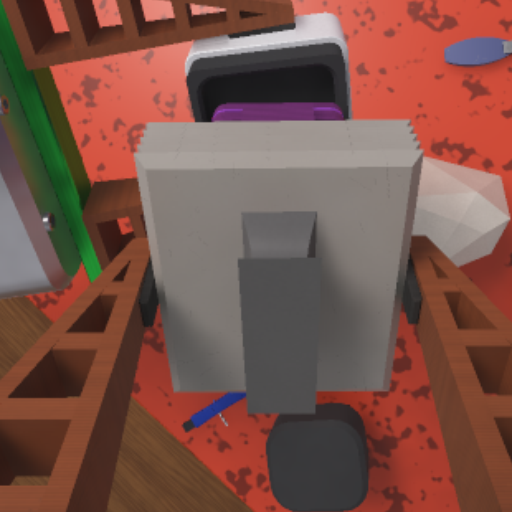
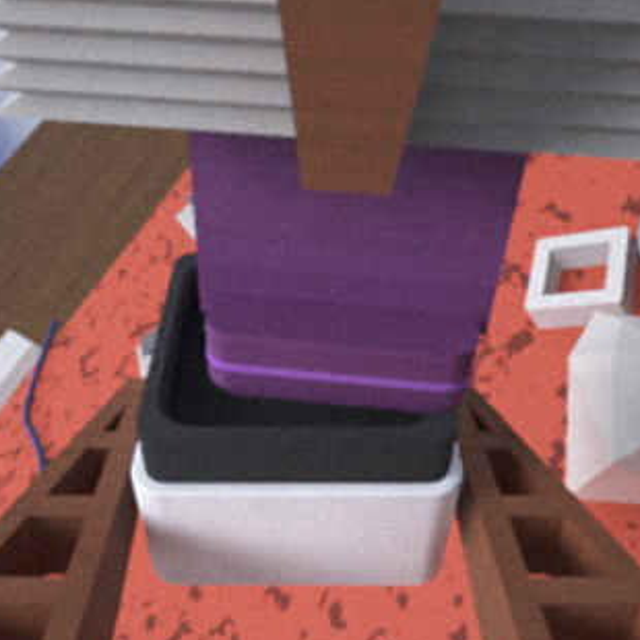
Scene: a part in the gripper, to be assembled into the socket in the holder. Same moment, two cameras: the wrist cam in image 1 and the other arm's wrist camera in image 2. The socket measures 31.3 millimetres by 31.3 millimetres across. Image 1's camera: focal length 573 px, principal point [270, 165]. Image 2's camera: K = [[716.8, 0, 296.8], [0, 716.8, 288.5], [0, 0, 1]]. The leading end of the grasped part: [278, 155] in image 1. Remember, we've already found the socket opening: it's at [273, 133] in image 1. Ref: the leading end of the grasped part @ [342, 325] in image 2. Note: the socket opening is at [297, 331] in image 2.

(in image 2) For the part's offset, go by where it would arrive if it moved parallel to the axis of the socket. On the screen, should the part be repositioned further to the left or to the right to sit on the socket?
It should be repositioned further to the left.

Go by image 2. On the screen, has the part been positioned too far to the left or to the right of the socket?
It has been positioned too far to the right.

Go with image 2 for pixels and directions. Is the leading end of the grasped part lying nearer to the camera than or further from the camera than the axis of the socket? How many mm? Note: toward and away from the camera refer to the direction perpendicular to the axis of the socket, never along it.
Further, 0.7 mm

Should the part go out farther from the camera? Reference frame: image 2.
No

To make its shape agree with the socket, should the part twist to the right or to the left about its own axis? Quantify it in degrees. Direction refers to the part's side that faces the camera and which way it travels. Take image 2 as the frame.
Right, 6.6°

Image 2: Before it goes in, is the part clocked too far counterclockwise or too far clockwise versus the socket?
clockwise
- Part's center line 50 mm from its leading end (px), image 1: [280, 303]
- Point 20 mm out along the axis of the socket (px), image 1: [272, 177]
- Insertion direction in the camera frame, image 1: [0.02, -0.52, 0.86]
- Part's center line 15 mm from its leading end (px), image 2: [349, 228]
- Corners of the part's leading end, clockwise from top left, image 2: [252, 256], [446, 272], [459, 416], [211, 392]
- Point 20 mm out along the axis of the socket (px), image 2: [297, 199]
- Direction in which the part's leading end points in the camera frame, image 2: [-0.02, 0.80, 0.60]
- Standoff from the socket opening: 0.6 mm
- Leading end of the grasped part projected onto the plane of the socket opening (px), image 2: [341, 328]
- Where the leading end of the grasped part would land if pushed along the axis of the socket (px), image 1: [278, 154]

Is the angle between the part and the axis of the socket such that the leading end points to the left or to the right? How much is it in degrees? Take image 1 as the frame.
Left, 0.7°

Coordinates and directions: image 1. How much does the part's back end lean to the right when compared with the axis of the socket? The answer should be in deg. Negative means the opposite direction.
0.7
